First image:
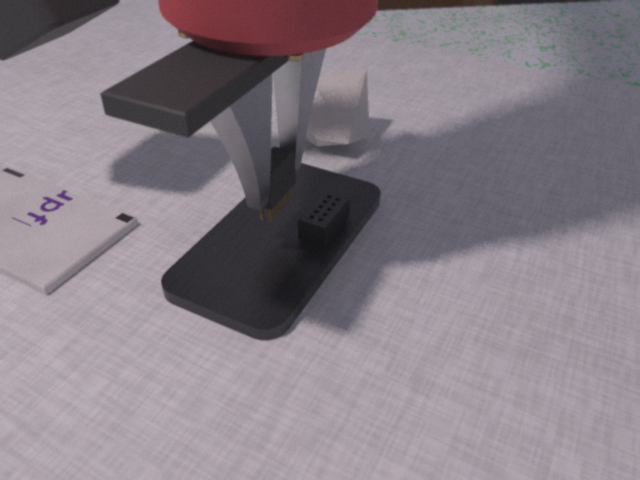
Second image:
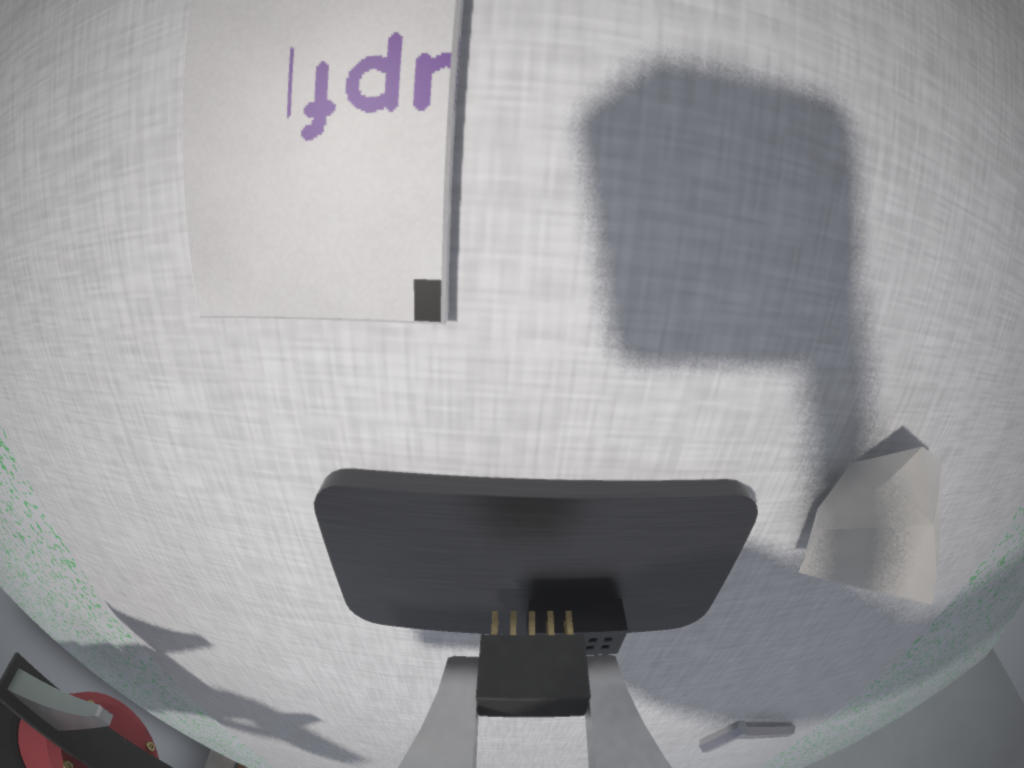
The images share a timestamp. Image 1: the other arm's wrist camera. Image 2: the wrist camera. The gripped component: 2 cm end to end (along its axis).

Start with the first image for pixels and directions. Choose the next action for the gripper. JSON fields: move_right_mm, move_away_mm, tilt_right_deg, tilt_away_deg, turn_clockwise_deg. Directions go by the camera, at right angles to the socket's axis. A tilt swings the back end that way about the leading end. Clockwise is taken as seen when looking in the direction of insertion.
{"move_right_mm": 17.6, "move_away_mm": 2.7, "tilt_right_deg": 3, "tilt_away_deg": -1, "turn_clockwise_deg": 2}
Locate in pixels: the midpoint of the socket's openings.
[324, 207]
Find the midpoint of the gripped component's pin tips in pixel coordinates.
[276, 209]
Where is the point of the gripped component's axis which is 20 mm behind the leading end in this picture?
[270, 161]
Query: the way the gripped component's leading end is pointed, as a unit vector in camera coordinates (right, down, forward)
[0.04, 0.78, 0.63]
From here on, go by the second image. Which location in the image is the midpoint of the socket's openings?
[576, 644]
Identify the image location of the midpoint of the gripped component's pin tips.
[531, 617]
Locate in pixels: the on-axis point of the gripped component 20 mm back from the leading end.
[532, 708]
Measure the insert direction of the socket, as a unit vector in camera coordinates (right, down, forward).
[0.01, -0.46, 0.89]
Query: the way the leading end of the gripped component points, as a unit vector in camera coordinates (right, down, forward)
[0.02, -0.42, 0.91]
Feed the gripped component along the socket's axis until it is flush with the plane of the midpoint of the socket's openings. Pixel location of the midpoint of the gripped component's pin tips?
[531, 611]
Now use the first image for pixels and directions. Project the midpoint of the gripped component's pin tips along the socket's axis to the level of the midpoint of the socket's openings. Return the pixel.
[276, 212]
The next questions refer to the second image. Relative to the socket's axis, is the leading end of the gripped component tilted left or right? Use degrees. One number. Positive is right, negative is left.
0
